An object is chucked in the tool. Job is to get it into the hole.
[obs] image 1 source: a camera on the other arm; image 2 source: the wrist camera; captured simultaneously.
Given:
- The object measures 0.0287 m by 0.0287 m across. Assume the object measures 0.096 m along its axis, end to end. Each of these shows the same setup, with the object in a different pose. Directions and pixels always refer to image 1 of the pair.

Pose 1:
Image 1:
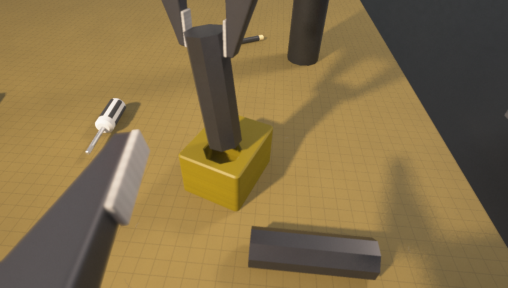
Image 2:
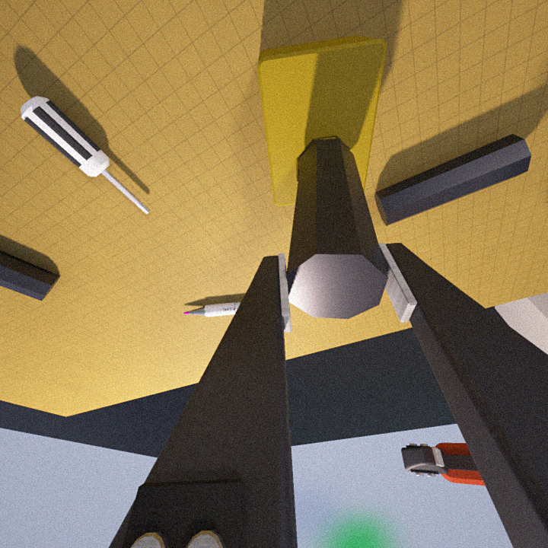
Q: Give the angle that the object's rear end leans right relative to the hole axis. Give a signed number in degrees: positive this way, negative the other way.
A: -6.6

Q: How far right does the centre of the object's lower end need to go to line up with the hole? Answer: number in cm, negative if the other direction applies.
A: -0.20

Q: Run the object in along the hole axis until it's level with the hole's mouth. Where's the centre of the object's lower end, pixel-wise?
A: (224, 147)

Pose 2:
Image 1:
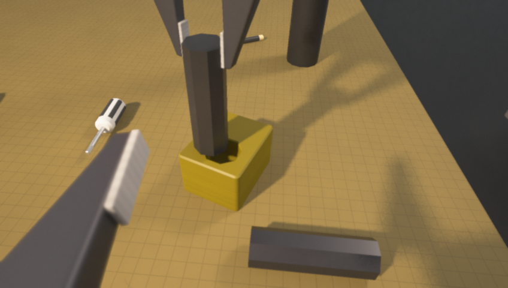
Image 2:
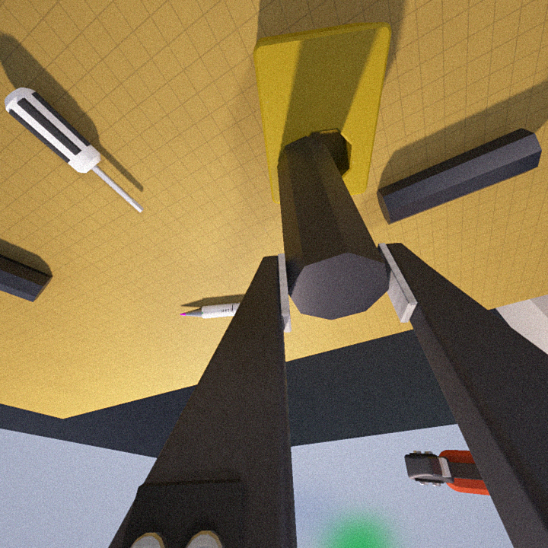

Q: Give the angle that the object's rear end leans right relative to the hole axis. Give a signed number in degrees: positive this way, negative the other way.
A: 0.0

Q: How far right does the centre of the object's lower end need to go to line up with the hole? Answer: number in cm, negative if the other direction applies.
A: 0.99

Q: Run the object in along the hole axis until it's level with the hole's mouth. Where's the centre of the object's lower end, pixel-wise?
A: (211, 145)

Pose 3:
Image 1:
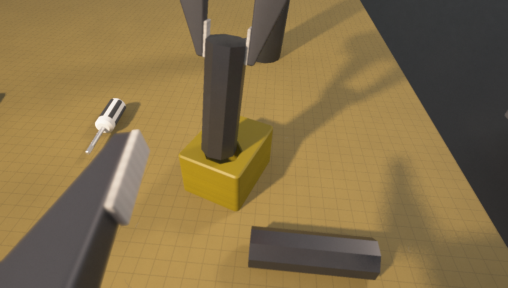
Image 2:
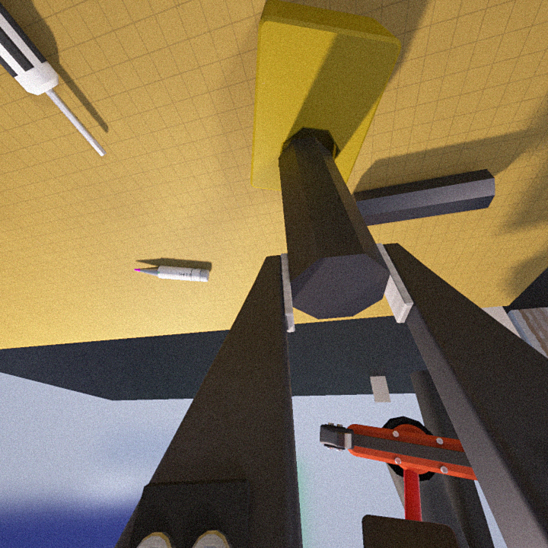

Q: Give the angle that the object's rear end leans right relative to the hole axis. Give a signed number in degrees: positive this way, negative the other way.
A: 5.9

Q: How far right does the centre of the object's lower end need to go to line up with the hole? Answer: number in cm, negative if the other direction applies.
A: 0.33

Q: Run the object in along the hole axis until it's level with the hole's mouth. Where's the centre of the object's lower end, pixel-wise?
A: (219, 151)
